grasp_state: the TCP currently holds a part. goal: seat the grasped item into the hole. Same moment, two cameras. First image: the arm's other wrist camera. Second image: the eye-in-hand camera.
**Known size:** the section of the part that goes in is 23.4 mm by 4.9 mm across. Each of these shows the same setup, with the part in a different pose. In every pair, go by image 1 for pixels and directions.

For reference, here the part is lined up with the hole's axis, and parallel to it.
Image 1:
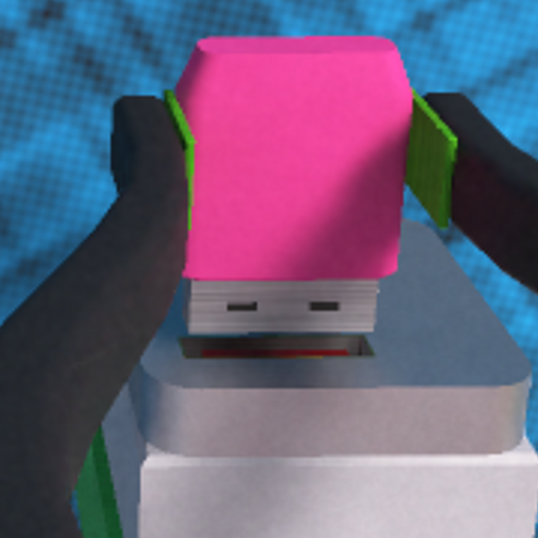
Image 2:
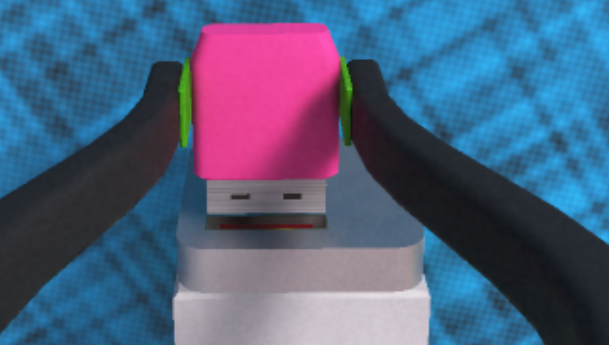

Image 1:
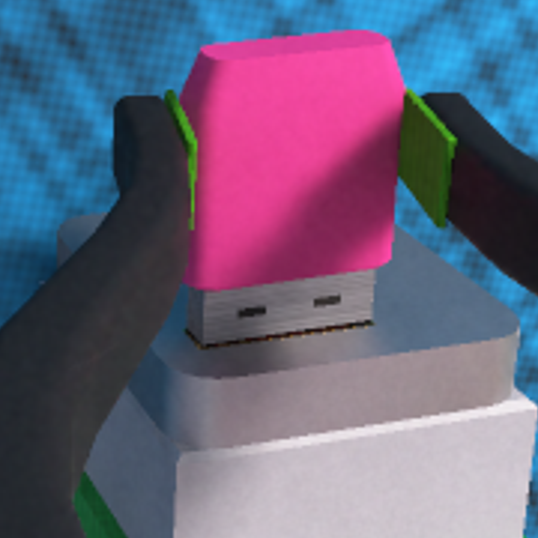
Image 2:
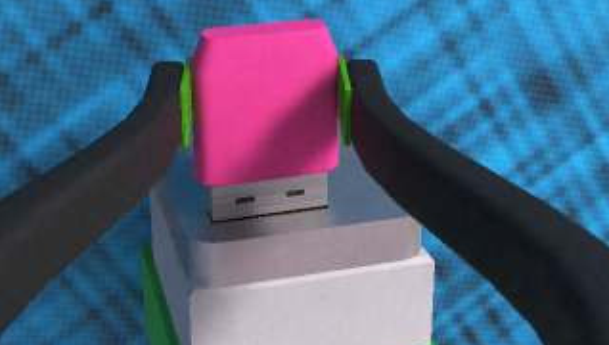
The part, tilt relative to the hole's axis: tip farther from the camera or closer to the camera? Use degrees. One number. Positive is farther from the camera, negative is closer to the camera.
0
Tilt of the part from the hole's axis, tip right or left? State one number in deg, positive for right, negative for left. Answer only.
0
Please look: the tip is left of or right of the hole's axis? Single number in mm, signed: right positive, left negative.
0
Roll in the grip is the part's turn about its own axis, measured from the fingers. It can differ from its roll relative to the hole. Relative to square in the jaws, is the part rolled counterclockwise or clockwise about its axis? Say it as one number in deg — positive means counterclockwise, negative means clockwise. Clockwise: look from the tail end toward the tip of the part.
15
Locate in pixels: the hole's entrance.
(279, 326)
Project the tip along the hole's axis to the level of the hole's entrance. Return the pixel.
(279, 326)
